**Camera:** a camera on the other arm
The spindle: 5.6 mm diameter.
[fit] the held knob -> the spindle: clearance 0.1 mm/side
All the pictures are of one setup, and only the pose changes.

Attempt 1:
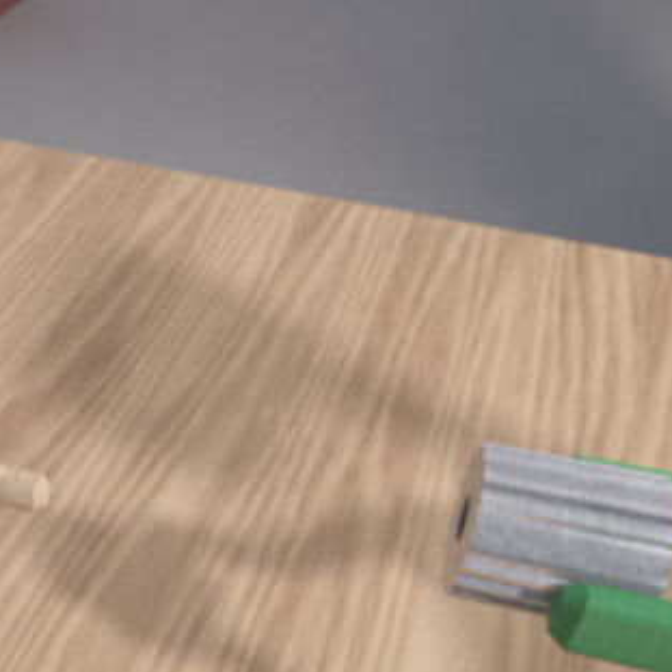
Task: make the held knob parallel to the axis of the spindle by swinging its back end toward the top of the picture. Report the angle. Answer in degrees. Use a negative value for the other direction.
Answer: 0.0
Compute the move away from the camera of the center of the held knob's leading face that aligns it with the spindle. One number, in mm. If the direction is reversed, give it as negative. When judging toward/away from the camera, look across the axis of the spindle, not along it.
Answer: 6.6
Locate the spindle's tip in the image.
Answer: (46, 495)
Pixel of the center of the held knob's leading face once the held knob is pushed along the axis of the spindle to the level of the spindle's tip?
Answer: (51, 432)

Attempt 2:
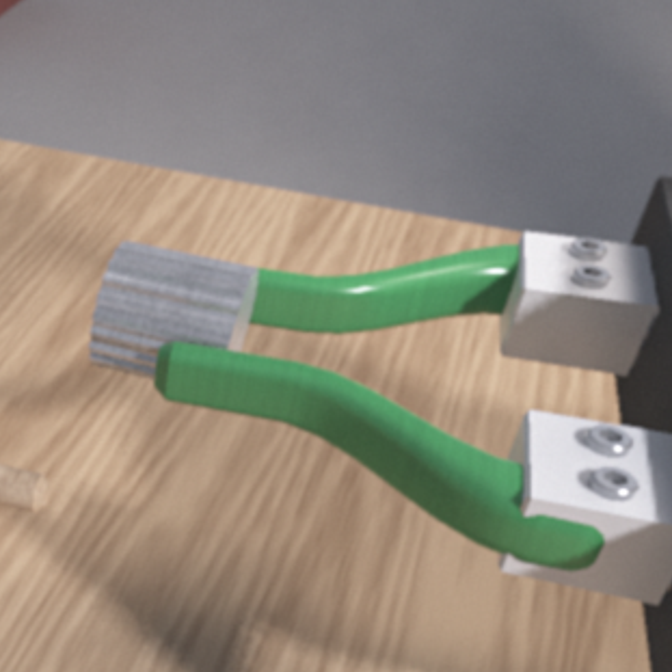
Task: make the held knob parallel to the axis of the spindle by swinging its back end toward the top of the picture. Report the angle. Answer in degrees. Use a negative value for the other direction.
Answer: 3.5
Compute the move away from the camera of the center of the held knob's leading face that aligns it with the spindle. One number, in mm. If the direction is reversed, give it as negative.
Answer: -13.2
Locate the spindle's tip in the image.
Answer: (46, 495)
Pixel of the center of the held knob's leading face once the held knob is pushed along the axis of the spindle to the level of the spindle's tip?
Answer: (104, 302)

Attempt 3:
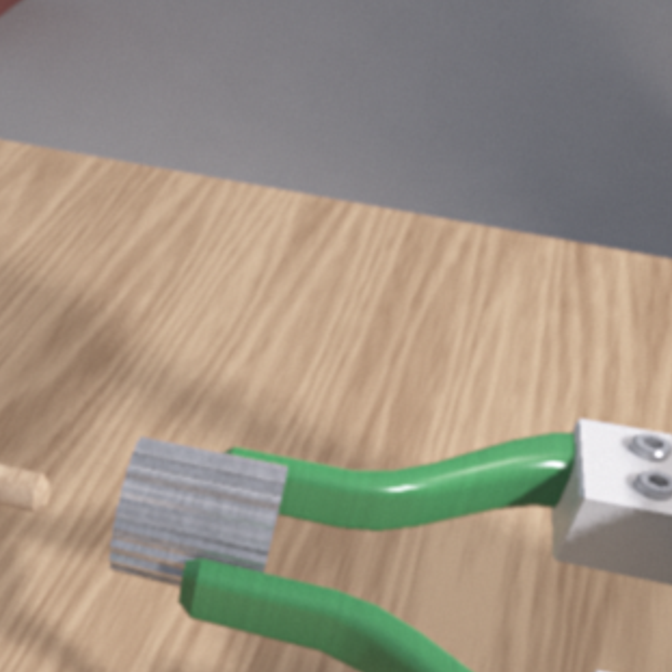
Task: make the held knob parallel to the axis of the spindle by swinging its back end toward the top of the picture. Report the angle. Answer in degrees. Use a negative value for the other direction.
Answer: 0.0
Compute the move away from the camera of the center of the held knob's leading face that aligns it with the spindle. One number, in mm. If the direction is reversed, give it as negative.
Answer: 0.7
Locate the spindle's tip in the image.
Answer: (46, 495)
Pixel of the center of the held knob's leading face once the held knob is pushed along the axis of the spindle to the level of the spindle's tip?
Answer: (48, 485)

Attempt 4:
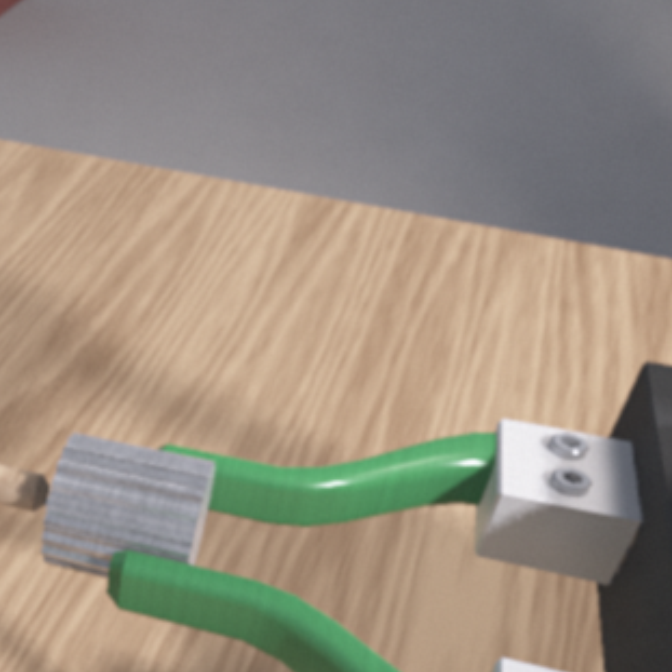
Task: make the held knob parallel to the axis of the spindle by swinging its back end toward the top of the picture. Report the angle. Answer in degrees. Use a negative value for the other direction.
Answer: 0.0
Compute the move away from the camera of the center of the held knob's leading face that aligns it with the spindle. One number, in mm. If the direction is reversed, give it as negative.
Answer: 0.0
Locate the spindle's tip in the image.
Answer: (46, 495)
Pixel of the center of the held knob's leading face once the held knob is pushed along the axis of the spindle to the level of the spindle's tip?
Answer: (46, 495)

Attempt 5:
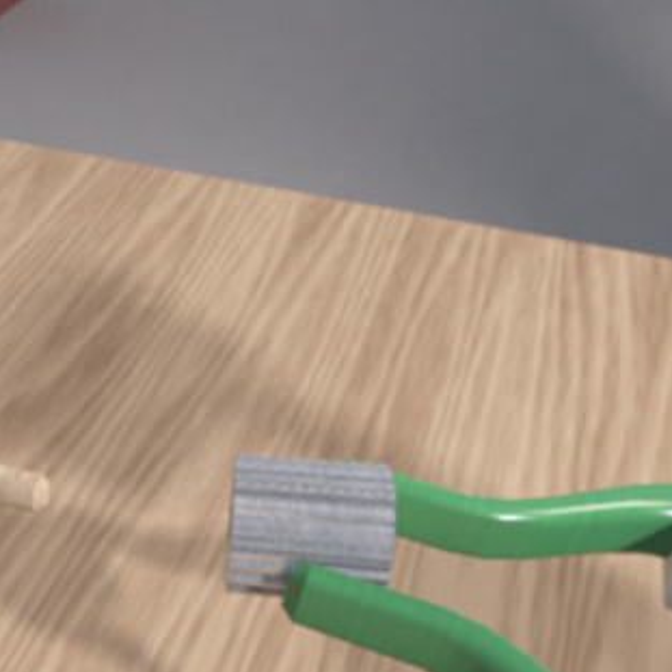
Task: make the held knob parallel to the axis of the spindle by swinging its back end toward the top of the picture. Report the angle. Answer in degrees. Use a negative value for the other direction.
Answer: -8.0
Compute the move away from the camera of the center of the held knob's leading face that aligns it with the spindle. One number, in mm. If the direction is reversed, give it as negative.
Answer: -3.5
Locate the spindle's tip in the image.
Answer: (46, 495)
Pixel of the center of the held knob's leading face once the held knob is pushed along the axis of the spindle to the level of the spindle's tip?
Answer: (54, 483)

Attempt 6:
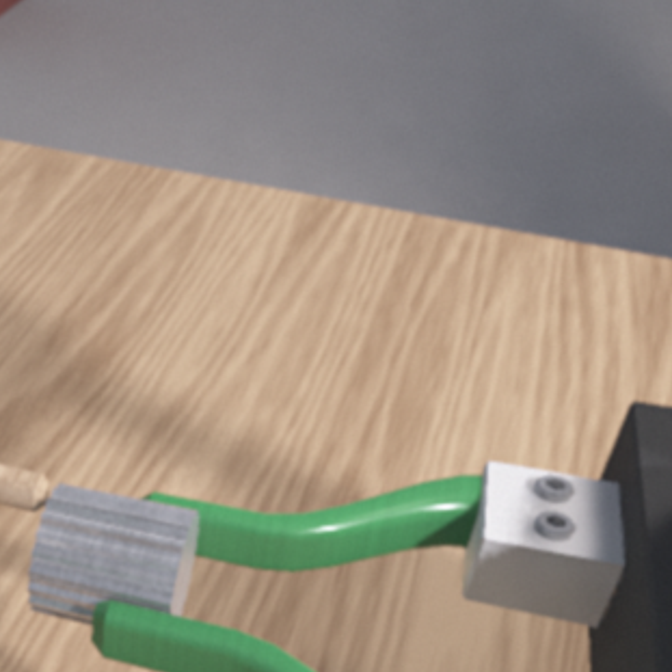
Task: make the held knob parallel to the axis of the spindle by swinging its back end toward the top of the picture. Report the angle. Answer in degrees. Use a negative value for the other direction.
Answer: -1.1
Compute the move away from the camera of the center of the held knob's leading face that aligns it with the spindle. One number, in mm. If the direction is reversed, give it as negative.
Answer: -3.1
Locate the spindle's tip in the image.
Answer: (46, 495)
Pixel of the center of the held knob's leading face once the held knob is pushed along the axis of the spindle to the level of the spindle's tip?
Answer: (39, 545)

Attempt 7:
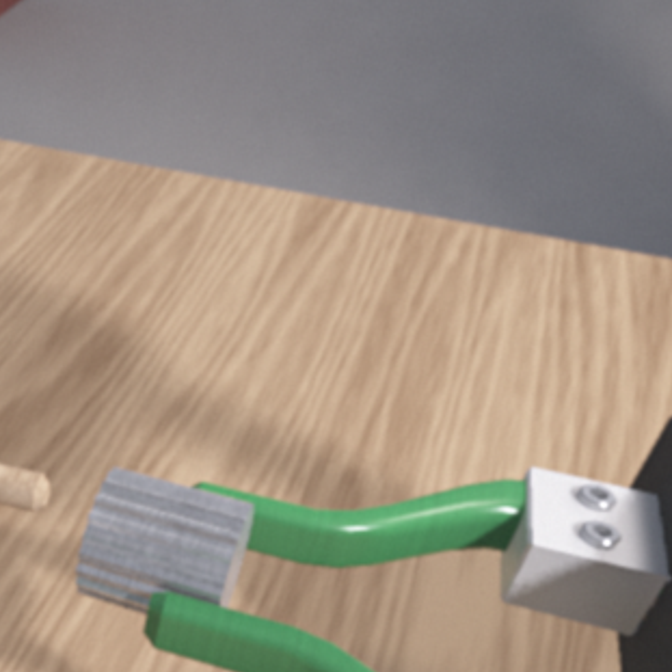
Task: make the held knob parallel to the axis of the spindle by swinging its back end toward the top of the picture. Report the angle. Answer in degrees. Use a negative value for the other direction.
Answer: 3.1
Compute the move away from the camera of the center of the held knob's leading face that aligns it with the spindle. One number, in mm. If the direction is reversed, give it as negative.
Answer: -4.2
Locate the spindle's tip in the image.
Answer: (46, 495)
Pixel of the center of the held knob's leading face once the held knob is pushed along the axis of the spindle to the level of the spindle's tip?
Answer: (46, 518)
